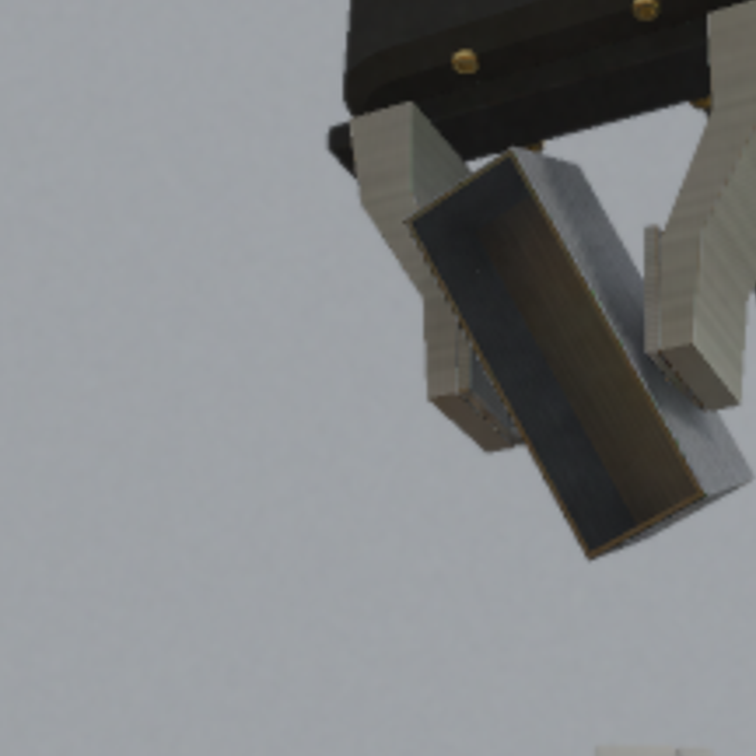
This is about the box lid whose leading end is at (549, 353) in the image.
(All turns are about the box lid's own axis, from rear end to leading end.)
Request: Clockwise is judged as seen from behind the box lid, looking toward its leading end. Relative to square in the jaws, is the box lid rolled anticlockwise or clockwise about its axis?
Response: Clockwise
